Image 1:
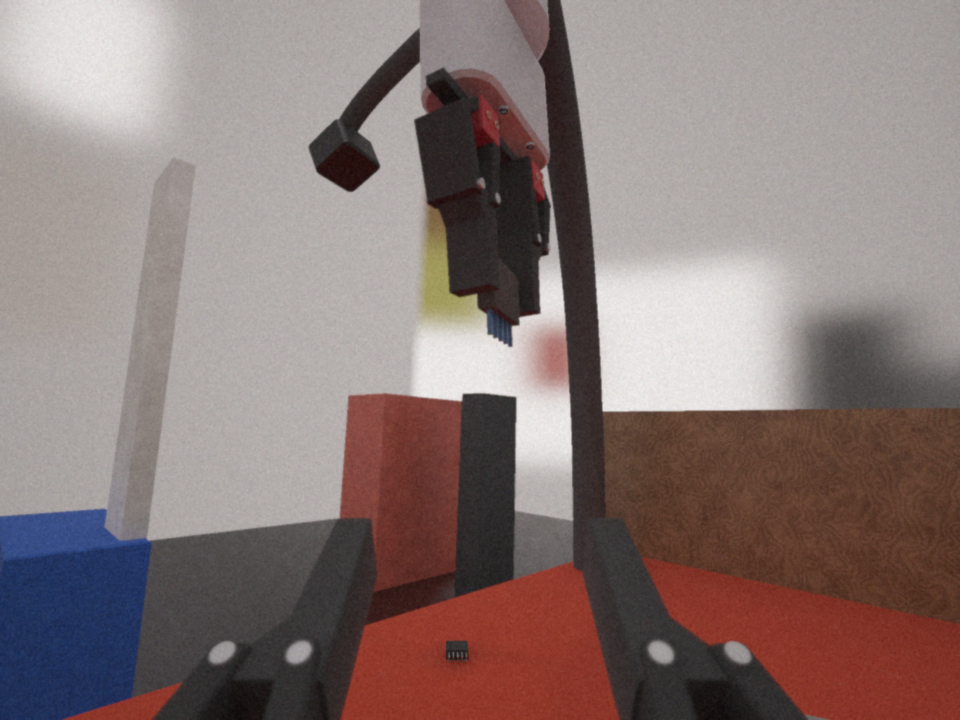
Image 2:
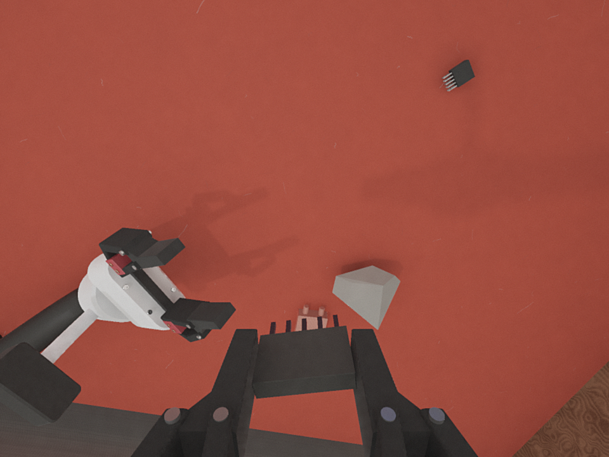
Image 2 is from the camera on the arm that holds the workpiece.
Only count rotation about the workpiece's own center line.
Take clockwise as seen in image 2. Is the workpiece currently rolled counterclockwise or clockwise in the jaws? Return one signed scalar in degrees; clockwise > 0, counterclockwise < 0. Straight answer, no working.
-8
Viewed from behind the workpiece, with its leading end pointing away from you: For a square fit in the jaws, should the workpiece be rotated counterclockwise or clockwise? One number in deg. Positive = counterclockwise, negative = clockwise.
-8
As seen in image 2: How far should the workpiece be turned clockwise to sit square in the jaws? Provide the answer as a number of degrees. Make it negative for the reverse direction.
8
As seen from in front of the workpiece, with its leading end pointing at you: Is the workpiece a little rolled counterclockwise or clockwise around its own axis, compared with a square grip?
clockwise
